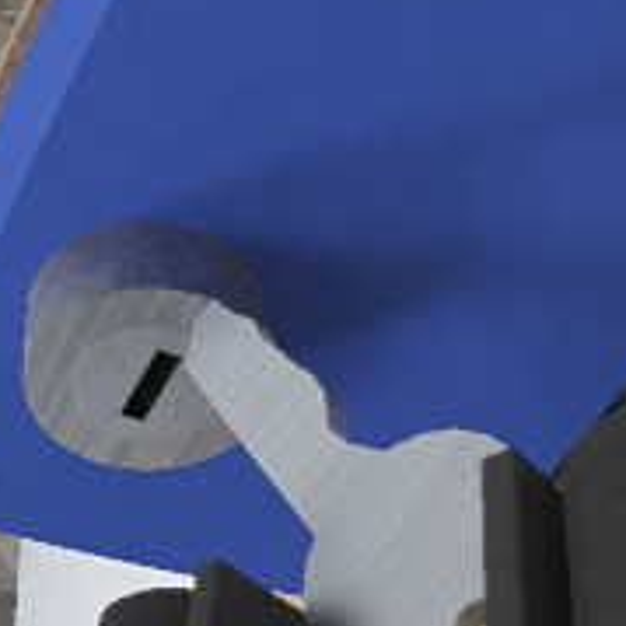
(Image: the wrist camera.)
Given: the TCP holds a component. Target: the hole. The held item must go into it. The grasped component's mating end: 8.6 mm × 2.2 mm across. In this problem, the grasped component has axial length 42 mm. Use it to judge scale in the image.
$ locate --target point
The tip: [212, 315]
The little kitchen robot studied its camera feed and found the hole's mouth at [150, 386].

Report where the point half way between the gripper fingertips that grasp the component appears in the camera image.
[448, 587]
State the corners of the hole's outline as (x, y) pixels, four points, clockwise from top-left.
[157, 349], [183, 357], [143, 421], [118, 414]
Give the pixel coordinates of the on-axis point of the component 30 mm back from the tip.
[413, 547]
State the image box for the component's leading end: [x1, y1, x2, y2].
[193, 298, 230, 332]
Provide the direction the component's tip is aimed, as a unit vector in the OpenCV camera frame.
[-0.58, -0.35, 0.73]
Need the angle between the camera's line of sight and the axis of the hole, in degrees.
45 degrees
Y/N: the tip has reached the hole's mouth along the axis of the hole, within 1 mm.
Yes
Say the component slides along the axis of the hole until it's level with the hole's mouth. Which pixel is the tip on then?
[211, 309]
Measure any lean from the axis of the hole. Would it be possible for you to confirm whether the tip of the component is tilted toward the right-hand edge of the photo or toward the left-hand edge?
It is tilted toward the left-hand edge.
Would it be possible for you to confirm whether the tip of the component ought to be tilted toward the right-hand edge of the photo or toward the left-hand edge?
It ought to be tilted toward the right-hand edge.
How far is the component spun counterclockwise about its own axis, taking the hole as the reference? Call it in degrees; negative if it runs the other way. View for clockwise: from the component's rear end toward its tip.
-21
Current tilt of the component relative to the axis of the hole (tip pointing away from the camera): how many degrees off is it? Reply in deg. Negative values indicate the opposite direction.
6
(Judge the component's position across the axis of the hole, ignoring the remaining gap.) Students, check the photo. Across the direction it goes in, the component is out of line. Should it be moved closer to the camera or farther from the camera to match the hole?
Farther
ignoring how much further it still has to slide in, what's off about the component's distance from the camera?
it's too close
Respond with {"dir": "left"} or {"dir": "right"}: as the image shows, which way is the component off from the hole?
{"dir": "right"}
